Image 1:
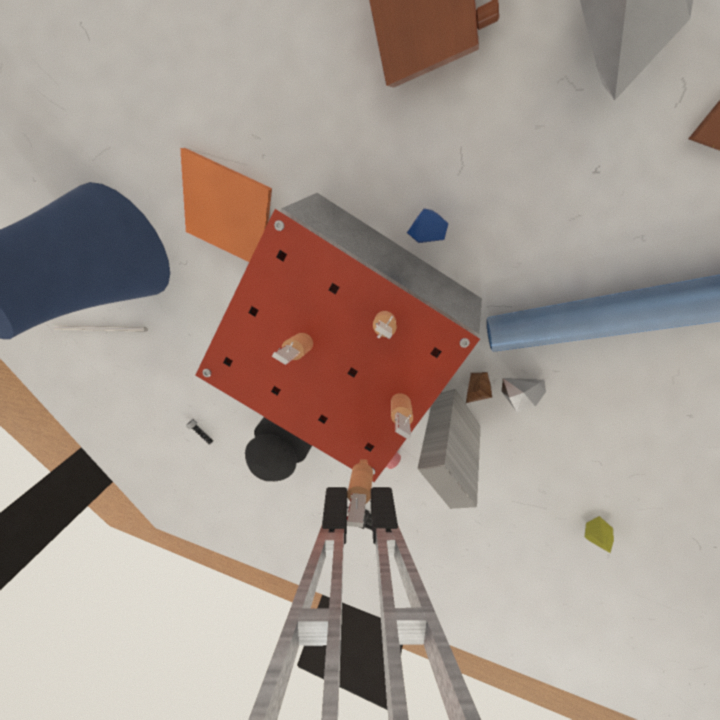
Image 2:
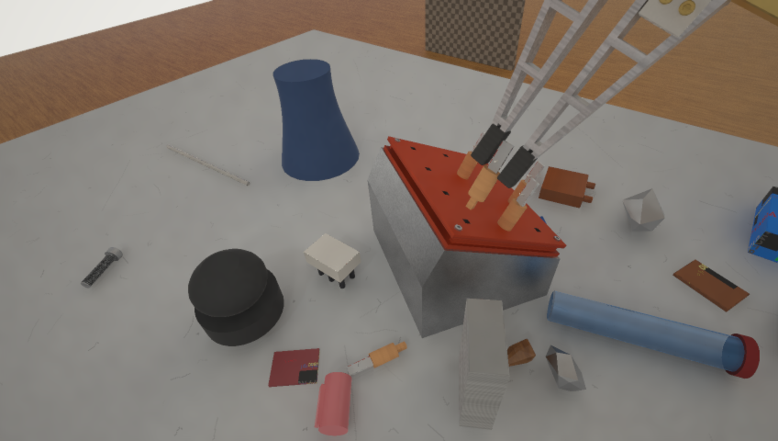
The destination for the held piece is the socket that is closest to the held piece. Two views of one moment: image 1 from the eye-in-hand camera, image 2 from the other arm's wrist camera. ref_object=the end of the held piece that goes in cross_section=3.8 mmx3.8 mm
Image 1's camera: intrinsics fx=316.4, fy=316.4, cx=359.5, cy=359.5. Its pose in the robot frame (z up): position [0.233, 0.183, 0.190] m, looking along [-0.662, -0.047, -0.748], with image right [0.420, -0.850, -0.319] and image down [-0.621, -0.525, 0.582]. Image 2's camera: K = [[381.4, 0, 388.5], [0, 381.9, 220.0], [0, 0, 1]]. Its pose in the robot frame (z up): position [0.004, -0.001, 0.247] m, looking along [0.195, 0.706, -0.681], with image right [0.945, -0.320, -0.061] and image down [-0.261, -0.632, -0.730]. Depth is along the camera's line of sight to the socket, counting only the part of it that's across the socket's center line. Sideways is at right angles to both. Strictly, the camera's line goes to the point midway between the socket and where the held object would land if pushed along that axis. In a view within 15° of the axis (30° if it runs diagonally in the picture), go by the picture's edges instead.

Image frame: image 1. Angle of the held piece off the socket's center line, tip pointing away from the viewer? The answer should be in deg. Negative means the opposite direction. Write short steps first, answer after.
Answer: Tip at [363, 462]
30 mm back along its center line: [357, 502]
If it were straight, that would be at [357, 502]
The difference has a component of 0.0 px away from the viewer
At about 2.03 px/mm, that's 0.0 / 2.03 = 0.0 mm
Its rear end leans asin(0.0 / 30) = 0° that way
Answer: 0

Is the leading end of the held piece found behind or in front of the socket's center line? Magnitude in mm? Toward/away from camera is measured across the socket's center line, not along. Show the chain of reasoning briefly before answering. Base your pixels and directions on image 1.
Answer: Image 1: tip at [363, 462], socket at [369, 447]
Image 2: tip at [469, 207], socket at [466, 221]
Let g be the gap along the axis, d the offset away from image 1's camera, and s the offset to the right in image 1
s ≈ -1.6 mm
In image 1 it looks 8.0 mm out along the axis: 0.49 g + 0.87 d + 0.01 s = 8.0
In image 2 it looks 7.8 mm out along the axis: 0.9 g - 0.41 d - 0.15 s = 7.8
Solving: g = 10.0 mm, d = 3.6 mm
Answer: 3.6 mm behind

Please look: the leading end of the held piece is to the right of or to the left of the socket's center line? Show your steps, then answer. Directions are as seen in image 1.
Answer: Tip at [363, 462], socket at [369, 447]
Gap along the axis ≈ 10.0 mm
Pushed straight in, it lands at [365, 452]
Its miss has a component of 3.0 px to the left
Scale that way ≈ 1.85 px/mm
Offset = 3.0 / 1.85 = 1.6 mm
Answer: left
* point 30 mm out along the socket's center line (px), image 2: [492, 180]
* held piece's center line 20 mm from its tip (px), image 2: [486, 179]
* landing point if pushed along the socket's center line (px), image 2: [461, 220]
